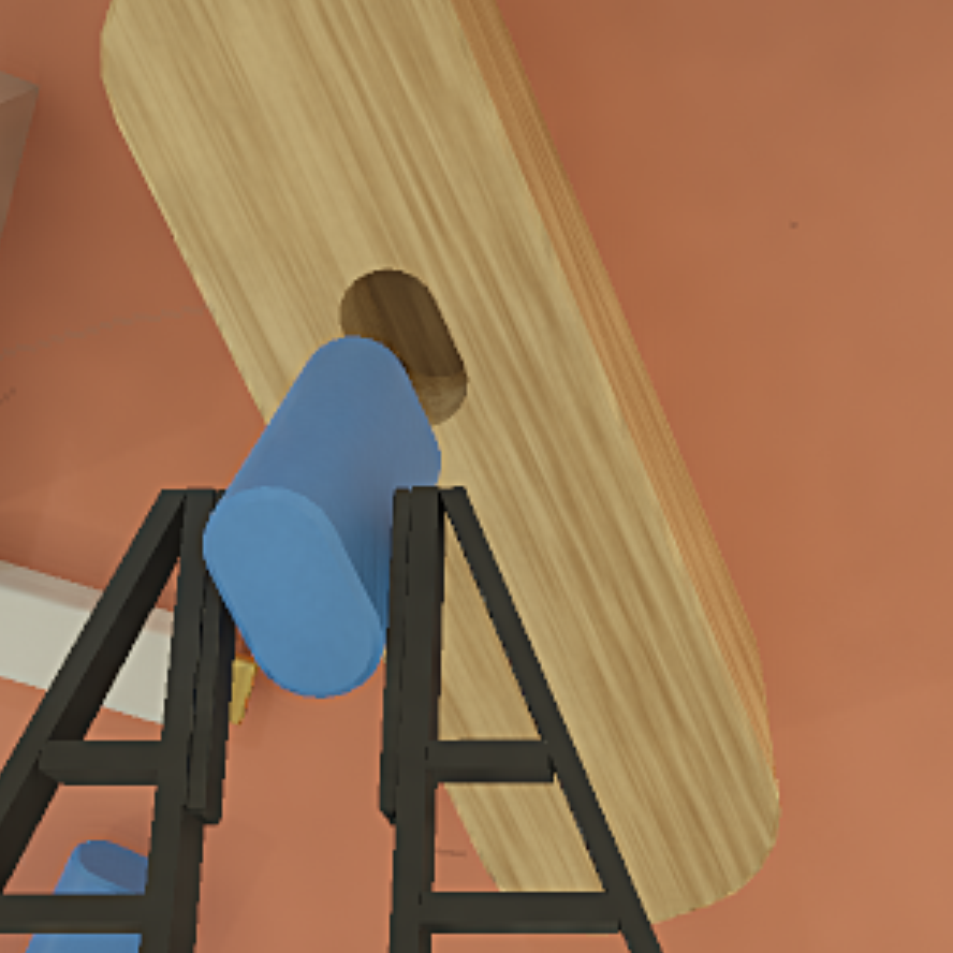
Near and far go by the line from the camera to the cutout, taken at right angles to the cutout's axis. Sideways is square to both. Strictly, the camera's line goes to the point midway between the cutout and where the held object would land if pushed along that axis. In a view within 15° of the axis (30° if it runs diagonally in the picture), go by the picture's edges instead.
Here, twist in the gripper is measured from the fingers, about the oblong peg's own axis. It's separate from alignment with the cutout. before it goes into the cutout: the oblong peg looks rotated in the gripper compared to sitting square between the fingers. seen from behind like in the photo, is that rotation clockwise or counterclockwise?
counterclockwise
